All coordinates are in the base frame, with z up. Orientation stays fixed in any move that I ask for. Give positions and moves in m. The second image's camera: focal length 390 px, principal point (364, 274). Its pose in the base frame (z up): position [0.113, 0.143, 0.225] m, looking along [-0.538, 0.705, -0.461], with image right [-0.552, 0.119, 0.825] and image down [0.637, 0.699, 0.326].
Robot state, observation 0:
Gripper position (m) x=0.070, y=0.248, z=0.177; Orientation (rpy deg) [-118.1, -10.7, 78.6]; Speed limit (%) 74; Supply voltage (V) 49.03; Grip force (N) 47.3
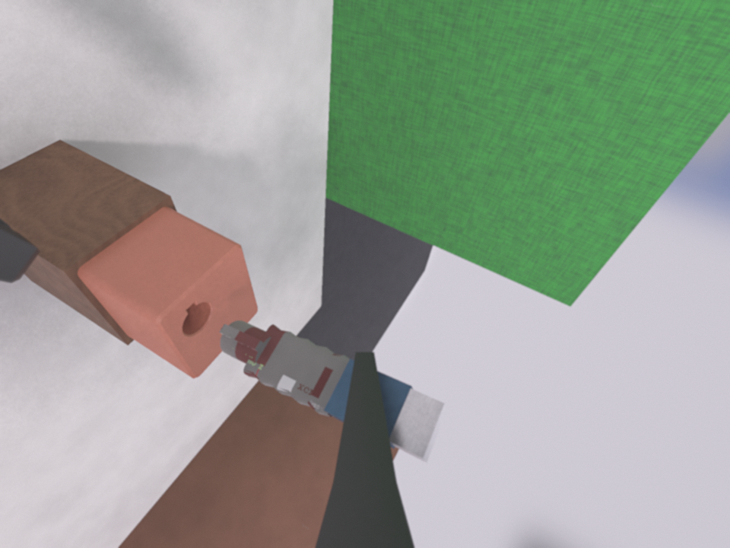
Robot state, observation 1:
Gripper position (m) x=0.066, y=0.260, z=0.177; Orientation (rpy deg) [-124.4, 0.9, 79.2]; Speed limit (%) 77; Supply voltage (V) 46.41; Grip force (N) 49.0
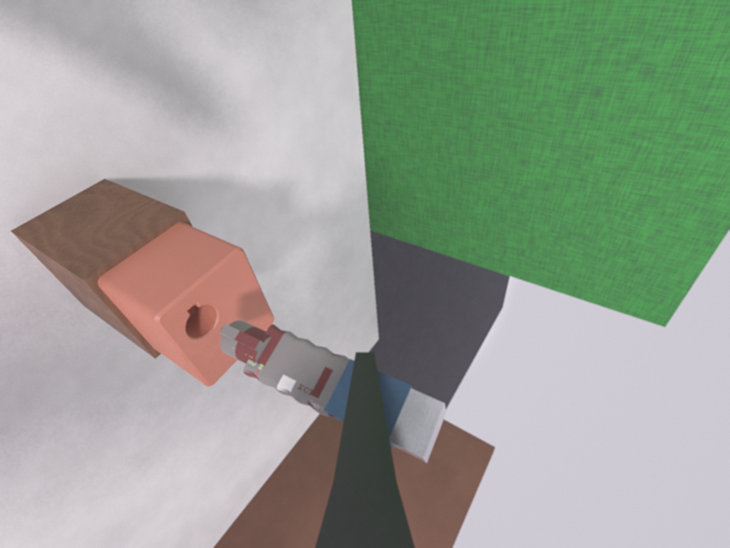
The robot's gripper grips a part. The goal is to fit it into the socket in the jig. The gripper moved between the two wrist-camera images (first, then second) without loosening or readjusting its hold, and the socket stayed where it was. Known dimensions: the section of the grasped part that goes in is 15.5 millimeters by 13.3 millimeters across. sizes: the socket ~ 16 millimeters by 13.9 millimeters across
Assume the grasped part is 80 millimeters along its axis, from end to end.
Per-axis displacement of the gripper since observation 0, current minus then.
x=-0.004, y=0.012, z=0.000

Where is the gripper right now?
x=0.066, y=0.260, z=0.177

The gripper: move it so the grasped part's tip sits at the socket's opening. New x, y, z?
x=0.068, y=0.259, z=0.161
